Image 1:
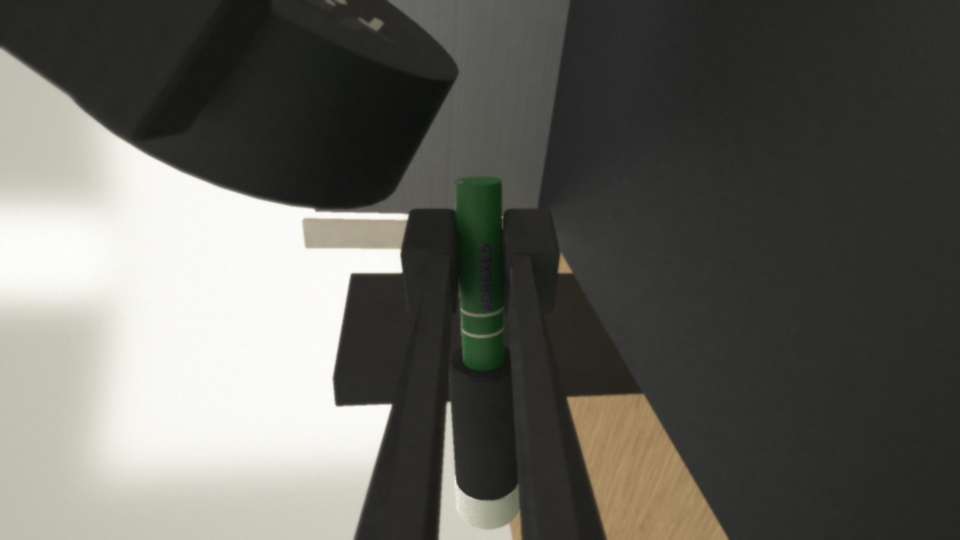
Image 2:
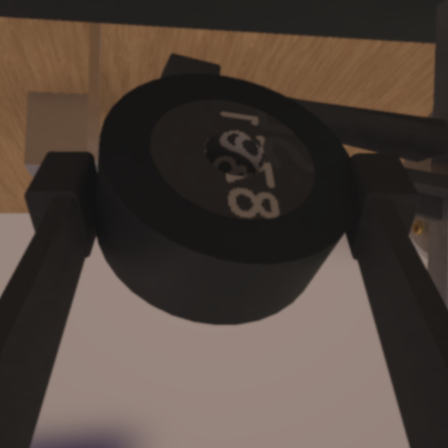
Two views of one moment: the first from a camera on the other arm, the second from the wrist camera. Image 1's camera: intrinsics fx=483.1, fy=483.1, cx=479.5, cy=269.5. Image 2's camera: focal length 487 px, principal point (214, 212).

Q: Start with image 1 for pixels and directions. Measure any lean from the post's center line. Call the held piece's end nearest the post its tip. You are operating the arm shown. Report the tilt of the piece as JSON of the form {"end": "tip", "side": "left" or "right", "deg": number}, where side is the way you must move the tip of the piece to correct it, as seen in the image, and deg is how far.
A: {"end": "tip", "side": "right", "deg": 29.7}
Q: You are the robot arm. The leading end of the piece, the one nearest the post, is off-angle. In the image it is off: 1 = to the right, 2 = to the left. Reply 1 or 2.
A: 2
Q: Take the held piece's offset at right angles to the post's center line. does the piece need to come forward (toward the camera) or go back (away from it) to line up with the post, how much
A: back, 7.5 mm
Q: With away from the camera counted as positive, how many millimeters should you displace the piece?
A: 7.5 mm
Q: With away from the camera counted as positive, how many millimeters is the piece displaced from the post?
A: -7.5 mm
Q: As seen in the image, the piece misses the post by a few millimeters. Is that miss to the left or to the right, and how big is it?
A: To the left, 35.8 mm
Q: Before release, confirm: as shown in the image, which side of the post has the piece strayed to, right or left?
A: Left
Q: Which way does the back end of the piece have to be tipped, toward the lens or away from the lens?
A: Away from the lens
